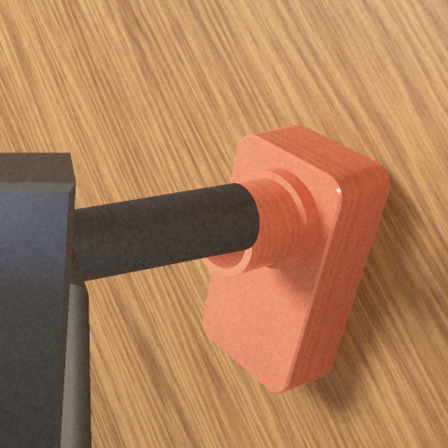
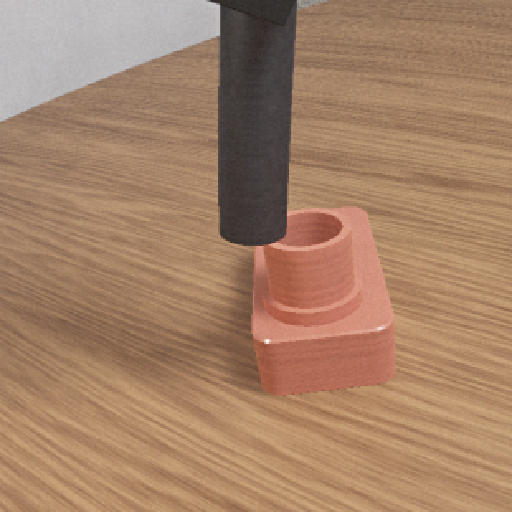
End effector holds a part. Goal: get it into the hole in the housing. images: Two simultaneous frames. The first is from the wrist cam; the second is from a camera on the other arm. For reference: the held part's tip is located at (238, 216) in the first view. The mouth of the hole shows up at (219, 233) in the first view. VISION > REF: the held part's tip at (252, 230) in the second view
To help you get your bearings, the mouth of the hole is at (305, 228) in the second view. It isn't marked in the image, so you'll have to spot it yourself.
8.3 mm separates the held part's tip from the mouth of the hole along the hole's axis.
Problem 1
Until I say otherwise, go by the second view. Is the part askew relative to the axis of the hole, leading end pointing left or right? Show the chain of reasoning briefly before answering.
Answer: Leading end at (252, 230)
30 mm back along its center line: (254, 109)
If it were straight, that would be at (235, 111)
The difference has a component of 19.2 px right
At about 4.5 px/mm, that's 19.2 / 4.5 = 4.3 mm
Its tail end leans asin(4.3 / 30) = 8° that way, so its leading end points left
=> left

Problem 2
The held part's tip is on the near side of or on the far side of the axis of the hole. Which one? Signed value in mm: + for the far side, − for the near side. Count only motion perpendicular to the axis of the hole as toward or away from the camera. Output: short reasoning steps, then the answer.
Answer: The second view: leading end at (252, 230), hole at (305, 228)
The first view: leading end at (238, 216), hole at (219, 233)
Let g be the gap along the axis, d the offset away from the second view's camera, and s the offset to the right in the second view
s ≈ -13.3 mm
In the second view it looks 1.0 mm out along the axis: 0.89 g + 0.46 d + 0.02 s = 1.0
In the first view it looks -2.7 mm across the axis (down is positive): 0.8 d - 0.6 s = -2.7
Solving: g = 8.3 mm, d = -13.4 mm
=> -13.4

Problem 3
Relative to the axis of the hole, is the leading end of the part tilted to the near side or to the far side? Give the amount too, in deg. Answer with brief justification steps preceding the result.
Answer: Leading end at (252, 230)
30 mm back along its center line: (254, 109)
If it were straight, that would be at (235, 111)
The difference has a component of 0.3 px to the far side
At about 1.33 px/mm, that's 0.3 / 1.33 = 0.2 mm
Its tail end leans asin(0.2 / 30) = 0° that way
=> 0°

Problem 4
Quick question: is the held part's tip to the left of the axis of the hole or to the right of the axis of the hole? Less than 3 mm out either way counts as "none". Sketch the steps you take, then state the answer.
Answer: Leading end at (252, 230), hole at (305, 228)
Gap along the axis ≈ 8.3 mm
Pushed straight in, it lands at (257, 260)
Its miss has a component of 52.3 px left
Scale that way ≈ 3.94 px/mm
Offset = 52.3 / 3.94 = 13.3 mm
=> left
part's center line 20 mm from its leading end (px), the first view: (165, 229)
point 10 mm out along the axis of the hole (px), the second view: (302, 194)
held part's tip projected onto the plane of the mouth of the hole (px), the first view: (264, 209)
